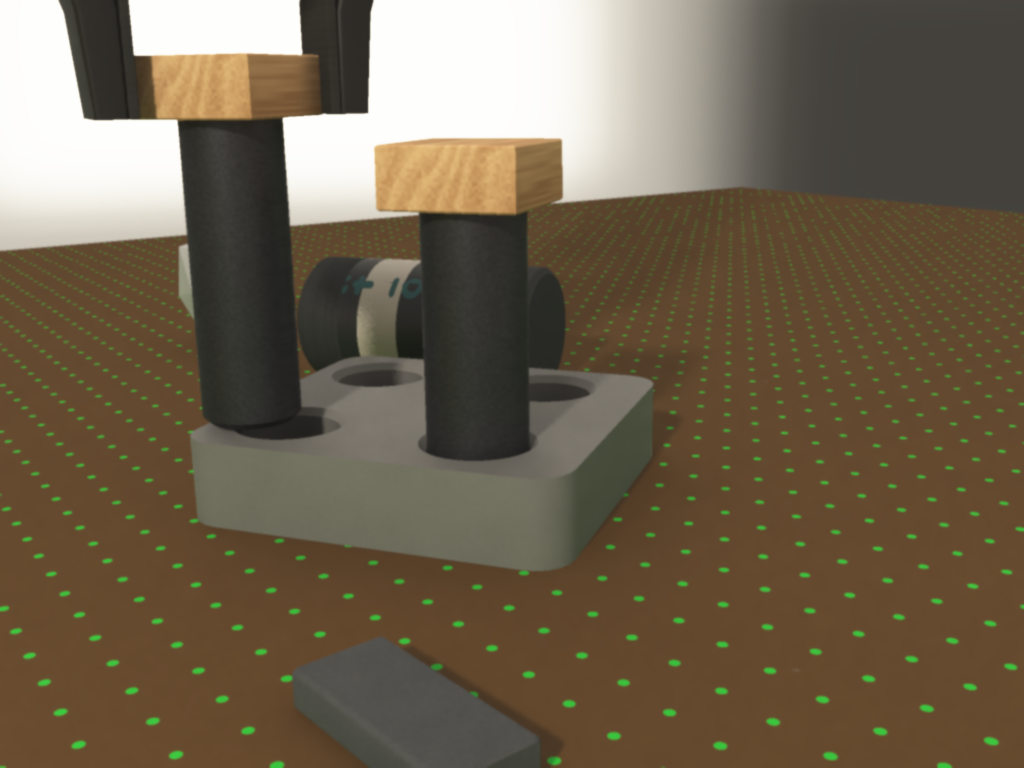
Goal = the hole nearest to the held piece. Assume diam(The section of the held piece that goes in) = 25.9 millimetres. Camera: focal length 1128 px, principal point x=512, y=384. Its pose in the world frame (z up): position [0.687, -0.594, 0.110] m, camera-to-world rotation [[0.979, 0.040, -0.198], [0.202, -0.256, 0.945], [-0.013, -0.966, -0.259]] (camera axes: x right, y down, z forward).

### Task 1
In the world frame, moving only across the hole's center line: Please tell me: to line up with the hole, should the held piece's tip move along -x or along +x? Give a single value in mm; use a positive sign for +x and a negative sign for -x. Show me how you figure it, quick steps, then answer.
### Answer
Move right ≈ 9.7 mm, along [0.91, 0.41, 0.00]
Move to the far side ≈ -2.8 mm, along [-0.41, 0.91, 0.00]
x: 9.7 × 0.91 + -2.8 × -0.41 = 10.0 mm
=> 10.0
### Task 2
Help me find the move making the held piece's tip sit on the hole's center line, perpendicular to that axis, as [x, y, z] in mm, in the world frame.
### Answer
[10.0, 1.4, 0.0]
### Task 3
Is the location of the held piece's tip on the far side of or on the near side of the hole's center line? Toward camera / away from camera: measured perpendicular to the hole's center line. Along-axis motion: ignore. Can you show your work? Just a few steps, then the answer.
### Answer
Lower end at x=253, y=417, hole at x=290, y=422
Gap along the axis ≈ 1.3 mm
Pushed straight in, it lands at x=253, y=422
Its miss has a component of 3.0 px to the far side
Scale that way ≈ 1.06 px/mm
Offset = 3.0 / 1.06 = 2.8 mm
=> Far side
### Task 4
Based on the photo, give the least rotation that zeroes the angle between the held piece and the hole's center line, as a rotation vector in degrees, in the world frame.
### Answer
[0, 0, 0]
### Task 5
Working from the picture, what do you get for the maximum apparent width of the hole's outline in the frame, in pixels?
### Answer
100
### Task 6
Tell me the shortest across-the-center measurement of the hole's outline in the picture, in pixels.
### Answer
28
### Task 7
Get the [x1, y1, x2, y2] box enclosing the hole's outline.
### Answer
[240, 408, 340, 437]
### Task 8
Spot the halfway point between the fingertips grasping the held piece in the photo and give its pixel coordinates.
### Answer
x=228, y=116
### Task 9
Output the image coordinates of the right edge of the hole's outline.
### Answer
x=340, y=418
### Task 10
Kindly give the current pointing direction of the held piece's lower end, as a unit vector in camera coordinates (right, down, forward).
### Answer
[0.01, 0.97, 0.26]
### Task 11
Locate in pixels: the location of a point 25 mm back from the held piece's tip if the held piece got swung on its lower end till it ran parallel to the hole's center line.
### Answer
x=246, y=325
